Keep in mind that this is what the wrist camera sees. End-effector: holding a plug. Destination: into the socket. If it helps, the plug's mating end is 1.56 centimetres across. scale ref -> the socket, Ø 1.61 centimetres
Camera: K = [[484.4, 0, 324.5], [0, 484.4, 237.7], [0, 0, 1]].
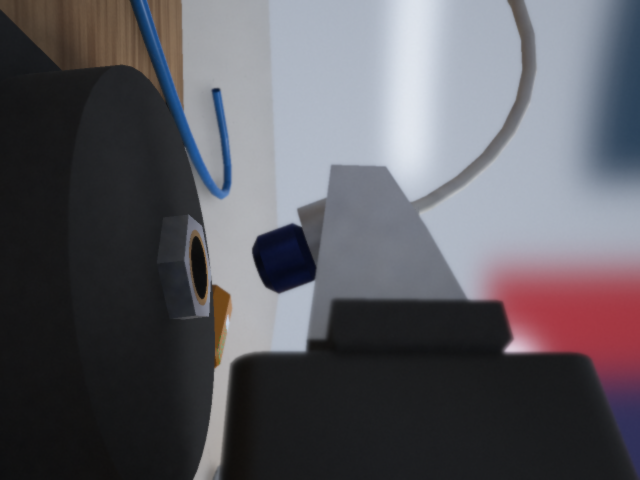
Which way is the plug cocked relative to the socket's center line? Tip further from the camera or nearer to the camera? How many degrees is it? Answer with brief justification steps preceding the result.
If it were straight, the plug would be seen about 84° from end-on
It's seen about 80° from end-on
Its rear end leans 84 - 80 = 4° nearer to the camera, so its tip points further from the camera
=> further, 4 degrees
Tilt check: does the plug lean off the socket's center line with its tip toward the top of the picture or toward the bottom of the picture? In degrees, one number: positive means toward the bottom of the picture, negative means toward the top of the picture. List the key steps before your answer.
Tip at [260, 267]
10 mm back along its center line: [297, 254]
If it were straight, that would be at [299, 263]
The difference has a component of 9.4 px toward the top of the picture
At about 3.97 px/mm, that's 9.4 / 3.97 = 2.4 mm
Its rear end leans asin(2.4 / 10) = 14° that way, so its tip points toward the bottom of the picture
=> 14
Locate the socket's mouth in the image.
[199, 267]
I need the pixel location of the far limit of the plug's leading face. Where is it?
[263, 267]
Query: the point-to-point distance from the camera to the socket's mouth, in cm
12.7 cm
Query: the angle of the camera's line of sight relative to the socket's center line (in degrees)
77 degrees
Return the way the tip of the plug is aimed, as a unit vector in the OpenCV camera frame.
[-0.94, 0.35, 0.02]
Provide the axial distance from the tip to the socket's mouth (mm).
15.4 mm
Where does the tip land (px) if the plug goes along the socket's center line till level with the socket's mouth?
[199, 275]
